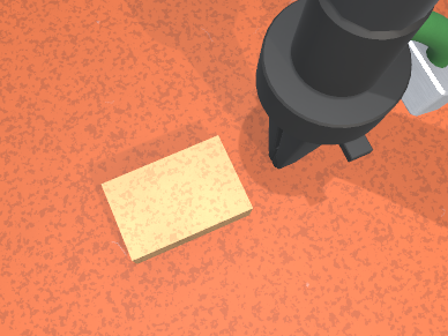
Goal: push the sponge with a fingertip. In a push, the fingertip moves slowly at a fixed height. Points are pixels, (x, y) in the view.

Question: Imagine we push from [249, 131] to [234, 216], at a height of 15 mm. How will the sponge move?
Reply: It slides, and turns clockwise by about 25° (seen from above).
